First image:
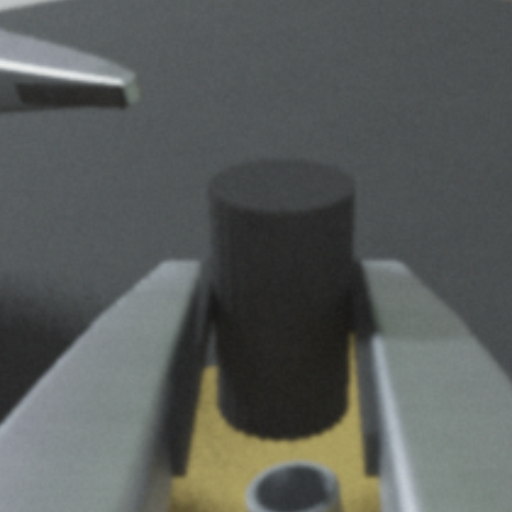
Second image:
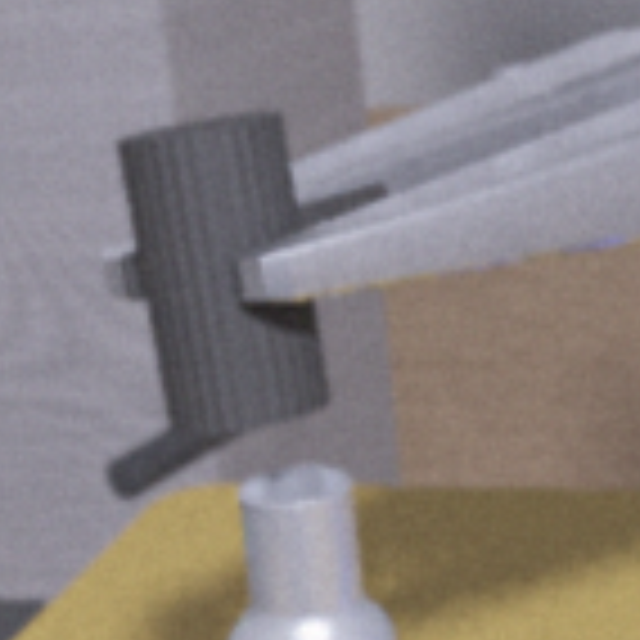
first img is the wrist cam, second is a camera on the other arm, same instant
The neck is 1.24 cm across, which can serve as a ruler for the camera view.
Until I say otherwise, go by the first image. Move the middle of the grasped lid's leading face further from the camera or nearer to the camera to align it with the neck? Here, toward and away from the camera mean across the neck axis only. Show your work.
The first image: lower end at (283, 403), neck at (292, 488)
The second image: lower end at (250, 412), neck at (294, 485)
Let g be the gap along the axis, d the offset away from the first image's camera, and s the offset to the right in the first image
s ≈ 0.3 mm
In the first image it looks 11.0 mm out along the axis: 0.79 g + 0.61 d = 11.0
In the second image it looks 8.1 mm out along the axis: 0.94 g - 0.24 d + 0.23 s = 8.1
Solving: g = 9.9 mm, d = 5.2 mm
Answer: nearer
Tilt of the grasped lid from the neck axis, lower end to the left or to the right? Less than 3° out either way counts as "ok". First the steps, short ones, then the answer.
Lower end at (283, 403)
30 mm back along its center line: (281, 188)
If it were straight, that would be at (254, 189)
The difference has a component of 27.0 px to the right
At about 8.5 px/mm, that's 27.0 / 8.5 = 3.2 mm
Its rear end leans asin(3.2 / 30) = 6° that way, so its lower end points to the left
Answer: left
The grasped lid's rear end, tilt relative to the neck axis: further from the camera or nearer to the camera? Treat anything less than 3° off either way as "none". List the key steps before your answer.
If it were straight, the grasped lid would be seen about 57° from end-on
It's seen about 56° from end-on
Its rear end leans 57 - 56 = 1° nearer to the camera, so its lower end points further from the camera
Answer: none
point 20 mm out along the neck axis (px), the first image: (274, 356)
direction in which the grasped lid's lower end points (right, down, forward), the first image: [0.00, 0.90, 0.44]
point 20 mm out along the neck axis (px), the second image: (275, 307)
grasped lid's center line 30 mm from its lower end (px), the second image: (199, 132)
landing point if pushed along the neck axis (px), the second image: (260, 499)
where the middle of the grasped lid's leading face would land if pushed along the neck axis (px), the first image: (292, 464)
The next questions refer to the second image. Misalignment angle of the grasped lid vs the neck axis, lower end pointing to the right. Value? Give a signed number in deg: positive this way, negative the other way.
4
